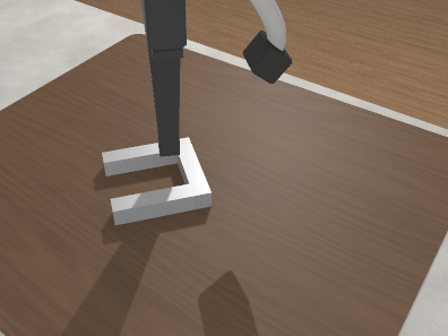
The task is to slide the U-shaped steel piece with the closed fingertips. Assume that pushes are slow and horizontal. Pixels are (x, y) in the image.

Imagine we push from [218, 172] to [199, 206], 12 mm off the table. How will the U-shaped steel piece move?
It slides, and turns clockwise by about 20° (seen from above).
